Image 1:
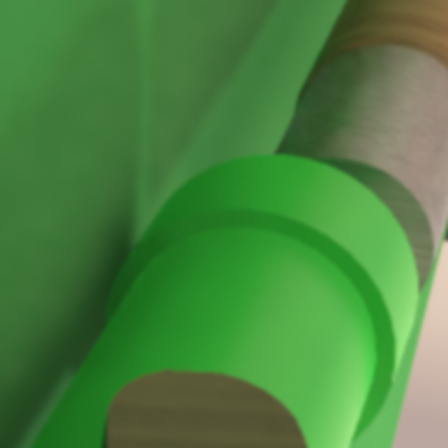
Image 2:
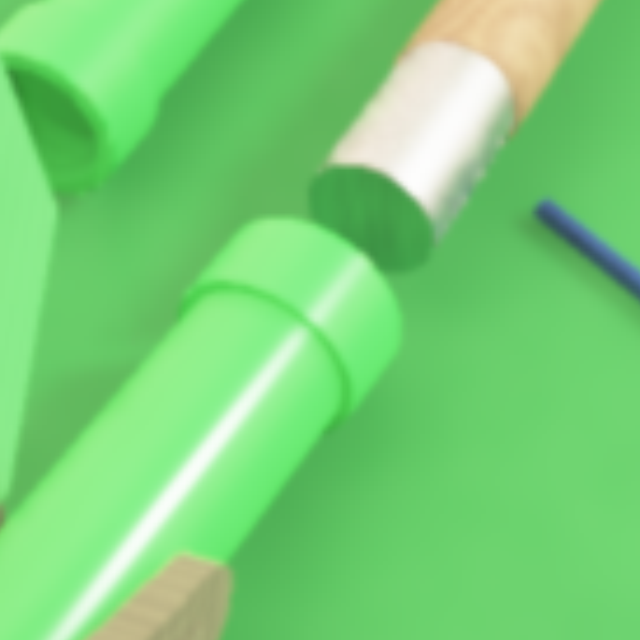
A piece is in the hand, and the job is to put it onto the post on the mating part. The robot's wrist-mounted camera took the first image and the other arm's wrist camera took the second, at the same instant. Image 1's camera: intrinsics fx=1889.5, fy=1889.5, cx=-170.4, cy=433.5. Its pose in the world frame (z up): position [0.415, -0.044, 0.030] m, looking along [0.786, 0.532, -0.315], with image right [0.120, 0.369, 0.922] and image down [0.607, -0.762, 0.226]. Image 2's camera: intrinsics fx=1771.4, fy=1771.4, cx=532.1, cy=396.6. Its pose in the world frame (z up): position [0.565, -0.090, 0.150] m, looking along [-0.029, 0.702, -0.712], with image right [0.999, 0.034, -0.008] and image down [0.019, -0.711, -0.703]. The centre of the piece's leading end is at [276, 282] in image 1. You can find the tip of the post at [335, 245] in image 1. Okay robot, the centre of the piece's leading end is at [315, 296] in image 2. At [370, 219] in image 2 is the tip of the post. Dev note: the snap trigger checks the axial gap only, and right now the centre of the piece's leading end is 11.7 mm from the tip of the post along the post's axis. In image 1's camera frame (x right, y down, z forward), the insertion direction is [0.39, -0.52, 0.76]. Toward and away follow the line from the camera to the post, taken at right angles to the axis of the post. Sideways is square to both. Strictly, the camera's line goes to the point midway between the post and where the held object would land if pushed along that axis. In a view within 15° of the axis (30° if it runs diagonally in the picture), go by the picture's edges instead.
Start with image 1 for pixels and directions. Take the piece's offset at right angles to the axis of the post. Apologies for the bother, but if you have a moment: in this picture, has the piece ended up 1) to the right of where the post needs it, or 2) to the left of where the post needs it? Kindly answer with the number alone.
2

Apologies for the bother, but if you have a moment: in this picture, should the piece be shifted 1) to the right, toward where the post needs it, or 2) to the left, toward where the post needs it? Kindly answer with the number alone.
1

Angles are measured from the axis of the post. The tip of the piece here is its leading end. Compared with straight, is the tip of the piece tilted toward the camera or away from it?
The tip is tilted 3° away from the camera.

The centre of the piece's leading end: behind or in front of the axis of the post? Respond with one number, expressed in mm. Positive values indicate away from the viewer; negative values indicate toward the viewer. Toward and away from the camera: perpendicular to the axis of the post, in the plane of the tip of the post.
-1
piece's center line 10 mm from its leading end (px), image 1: [250, 335]
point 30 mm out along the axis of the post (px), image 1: [260, 425]
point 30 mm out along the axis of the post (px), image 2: [254, 387]
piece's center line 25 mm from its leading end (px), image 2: [200, 440]
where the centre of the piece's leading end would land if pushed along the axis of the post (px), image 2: [358, 235]
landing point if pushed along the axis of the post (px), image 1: [304, 219]

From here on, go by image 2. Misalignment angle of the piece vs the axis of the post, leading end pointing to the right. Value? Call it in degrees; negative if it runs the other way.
3

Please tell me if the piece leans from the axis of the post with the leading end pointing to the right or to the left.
right
